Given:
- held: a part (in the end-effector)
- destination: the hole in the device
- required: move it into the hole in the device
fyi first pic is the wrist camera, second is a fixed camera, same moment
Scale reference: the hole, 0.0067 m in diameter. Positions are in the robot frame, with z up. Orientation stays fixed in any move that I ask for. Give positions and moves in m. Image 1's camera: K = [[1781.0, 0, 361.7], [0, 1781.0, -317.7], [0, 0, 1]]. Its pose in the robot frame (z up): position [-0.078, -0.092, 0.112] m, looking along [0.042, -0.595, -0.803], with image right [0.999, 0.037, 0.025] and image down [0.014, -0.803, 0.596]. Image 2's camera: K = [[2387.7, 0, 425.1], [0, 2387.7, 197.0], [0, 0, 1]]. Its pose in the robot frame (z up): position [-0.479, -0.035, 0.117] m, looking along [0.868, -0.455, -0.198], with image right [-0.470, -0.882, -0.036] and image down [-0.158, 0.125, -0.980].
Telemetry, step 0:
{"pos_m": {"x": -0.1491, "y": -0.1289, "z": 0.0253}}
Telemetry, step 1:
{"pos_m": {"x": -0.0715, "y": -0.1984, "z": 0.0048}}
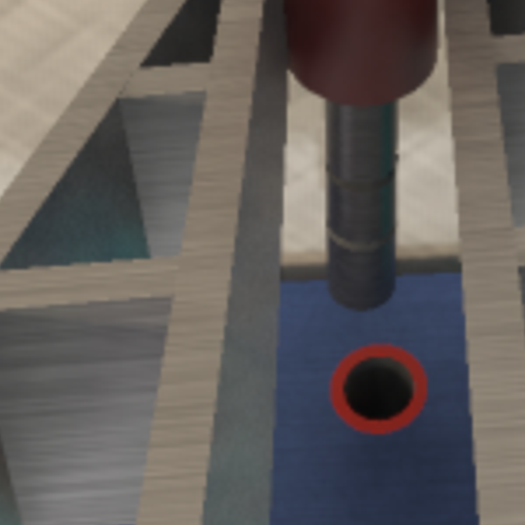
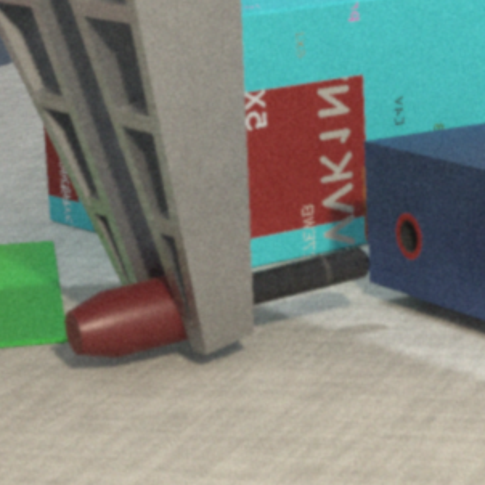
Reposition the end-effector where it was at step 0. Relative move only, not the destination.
{"x": -0.0776, "y": 0.0695, "z": 0.0205}
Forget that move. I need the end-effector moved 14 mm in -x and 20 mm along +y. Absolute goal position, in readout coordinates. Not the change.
{"x": -0.0855, "y": -0.1784, "z": 0.0048}
